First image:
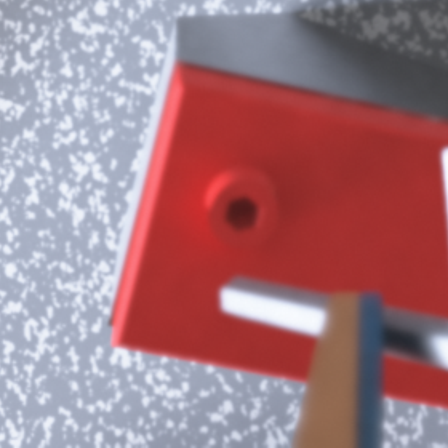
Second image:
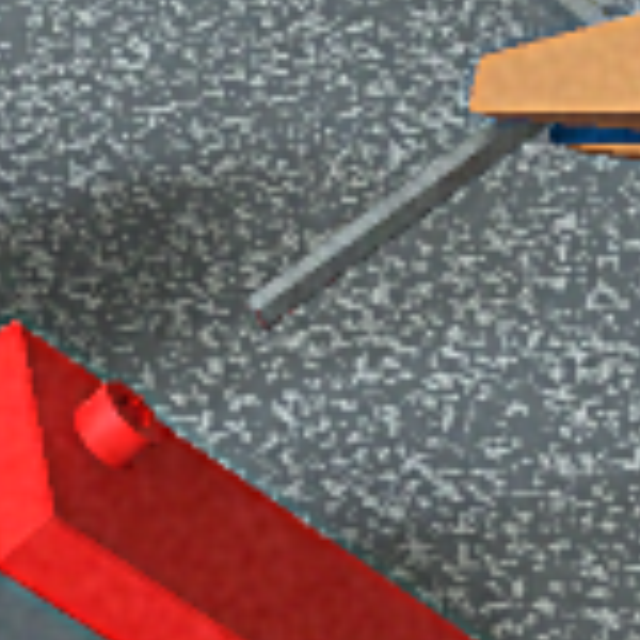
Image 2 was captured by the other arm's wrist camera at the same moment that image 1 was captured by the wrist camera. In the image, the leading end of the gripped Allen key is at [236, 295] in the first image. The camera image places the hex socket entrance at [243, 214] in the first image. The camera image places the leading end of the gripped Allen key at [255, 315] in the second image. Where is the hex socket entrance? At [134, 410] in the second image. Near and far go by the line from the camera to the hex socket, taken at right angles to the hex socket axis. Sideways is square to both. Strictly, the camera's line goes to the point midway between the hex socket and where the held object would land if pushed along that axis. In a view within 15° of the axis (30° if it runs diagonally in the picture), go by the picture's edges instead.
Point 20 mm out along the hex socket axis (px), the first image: [252, 302]
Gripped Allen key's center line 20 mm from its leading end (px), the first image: [361, 324]
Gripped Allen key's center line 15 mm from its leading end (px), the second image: [411, 203]
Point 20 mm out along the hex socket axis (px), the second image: [313, 251]
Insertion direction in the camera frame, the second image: [-0.64, 0.57, 0.51]
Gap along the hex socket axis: 13.7 mm
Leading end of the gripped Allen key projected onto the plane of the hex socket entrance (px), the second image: [133, 424]
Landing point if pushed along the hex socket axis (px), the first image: [232, 235]

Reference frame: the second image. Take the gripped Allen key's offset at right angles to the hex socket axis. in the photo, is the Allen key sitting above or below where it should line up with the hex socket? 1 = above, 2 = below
2

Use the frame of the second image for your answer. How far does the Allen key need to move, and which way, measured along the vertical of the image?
0.8 mm toward the top

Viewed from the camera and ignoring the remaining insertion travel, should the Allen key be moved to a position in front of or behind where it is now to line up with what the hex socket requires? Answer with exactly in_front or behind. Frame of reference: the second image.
behind

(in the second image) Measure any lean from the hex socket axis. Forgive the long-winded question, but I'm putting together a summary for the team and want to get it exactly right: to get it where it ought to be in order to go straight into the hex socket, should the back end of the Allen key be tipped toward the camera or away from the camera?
Toward

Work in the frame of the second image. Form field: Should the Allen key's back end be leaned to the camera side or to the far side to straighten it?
The back end should be leaned 28° to the camera side.

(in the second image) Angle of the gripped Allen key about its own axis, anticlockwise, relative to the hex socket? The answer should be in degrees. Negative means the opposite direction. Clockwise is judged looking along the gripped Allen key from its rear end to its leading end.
15

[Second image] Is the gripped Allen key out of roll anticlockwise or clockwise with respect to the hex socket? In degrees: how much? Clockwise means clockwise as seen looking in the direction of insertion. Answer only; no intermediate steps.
15° anticlockwise

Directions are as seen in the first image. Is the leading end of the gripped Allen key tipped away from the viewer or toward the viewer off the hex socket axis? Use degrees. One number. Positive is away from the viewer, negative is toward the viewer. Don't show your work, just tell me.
13

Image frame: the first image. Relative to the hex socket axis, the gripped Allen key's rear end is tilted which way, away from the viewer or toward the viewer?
Toward
